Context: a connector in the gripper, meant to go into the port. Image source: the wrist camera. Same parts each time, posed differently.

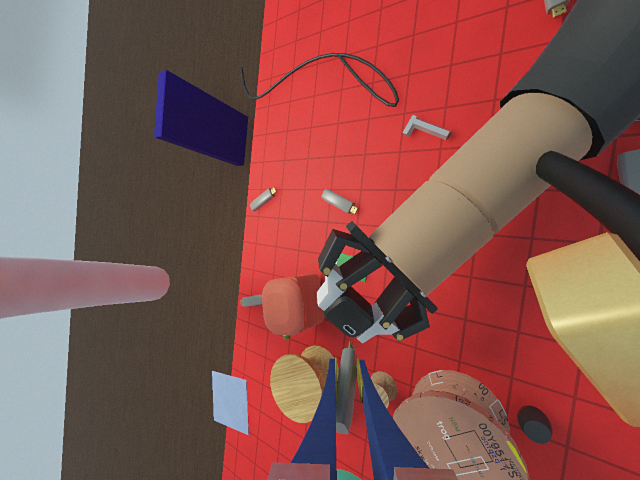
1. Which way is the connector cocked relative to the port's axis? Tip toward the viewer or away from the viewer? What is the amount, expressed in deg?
Toward, 7 degrees

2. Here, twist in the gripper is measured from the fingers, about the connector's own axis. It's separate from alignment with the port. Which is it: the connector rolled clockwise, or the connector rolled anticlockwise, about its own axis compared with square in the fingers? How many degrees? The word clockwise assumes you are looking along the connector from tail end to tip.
Anticlockwise, 19 degrees

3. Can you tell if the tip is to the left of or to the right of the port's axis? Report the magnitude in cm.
Right, 0.16 cm

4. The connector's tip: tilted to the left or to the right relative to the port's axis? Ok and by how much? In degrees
Right, 8 degrees

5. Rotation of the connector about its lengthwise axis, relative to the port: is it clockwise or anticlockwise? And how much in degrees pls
Clockwise, 28 degrees
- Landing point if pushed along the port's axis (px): [351, 331]

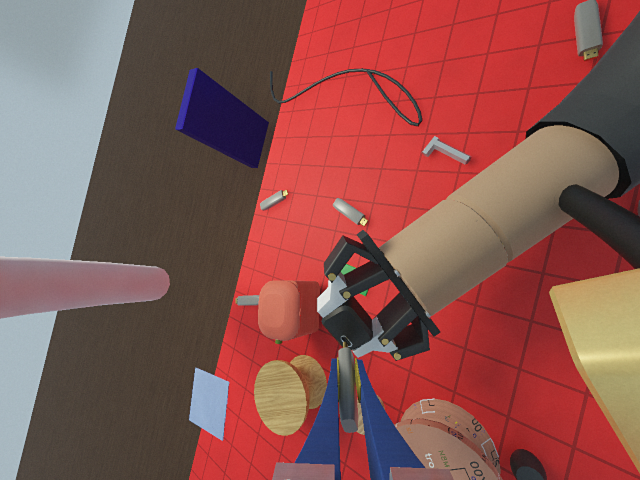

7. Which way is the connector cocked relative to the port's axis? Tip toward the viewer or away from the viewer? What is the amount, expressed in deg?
Toward, 6 degrees

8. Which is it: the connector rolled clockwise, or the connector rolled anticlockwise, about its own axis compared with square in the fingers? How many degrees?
Anticlockwise, 16 degrees

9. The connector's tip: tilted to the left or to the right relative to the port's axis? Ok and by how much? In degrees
Left, 6 degrees

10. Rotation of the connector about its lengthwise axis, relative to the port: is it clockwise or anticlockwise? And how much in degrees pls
Clockwise, 23 degrees
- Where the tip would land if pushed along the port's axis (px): [346, 342]
